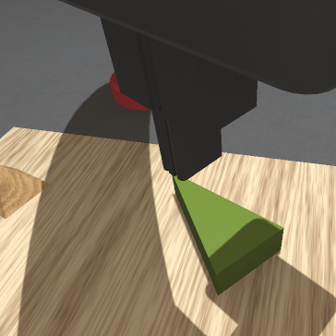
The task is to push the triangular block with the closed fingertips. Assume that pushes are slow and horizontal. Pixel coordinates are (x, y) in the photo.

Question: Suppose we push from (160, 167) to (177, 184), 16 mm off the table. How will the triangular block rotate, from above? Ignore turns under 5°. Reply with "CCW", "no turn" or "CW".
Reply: no turn
